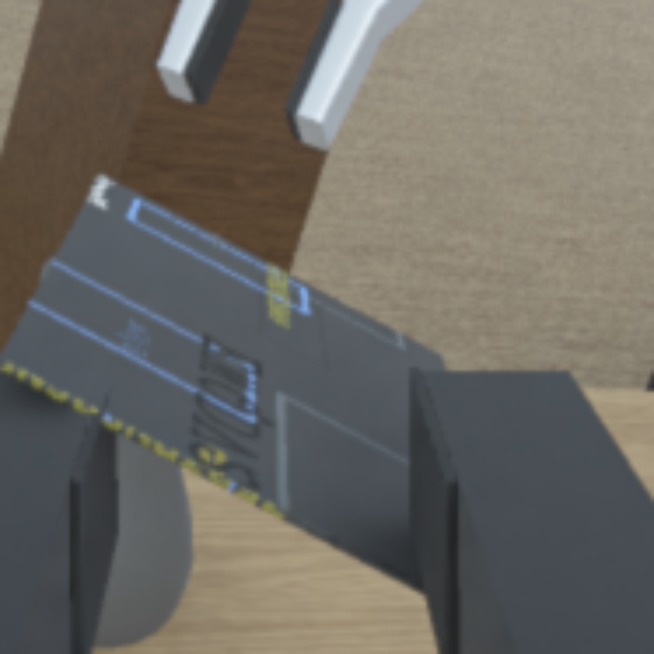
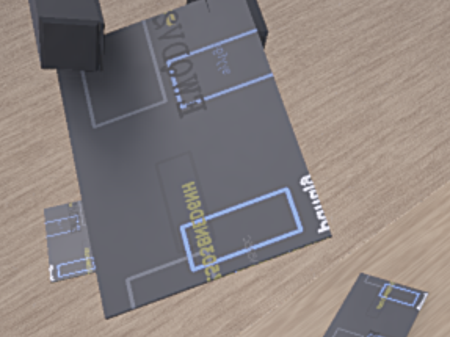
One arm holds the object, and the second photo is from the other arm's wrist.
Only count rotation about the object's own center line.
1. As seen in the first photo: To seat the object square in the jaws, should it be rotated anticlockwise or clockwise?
anticlockwise
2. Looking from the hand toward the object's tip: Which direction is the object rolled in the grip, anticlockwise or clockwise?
clockwise
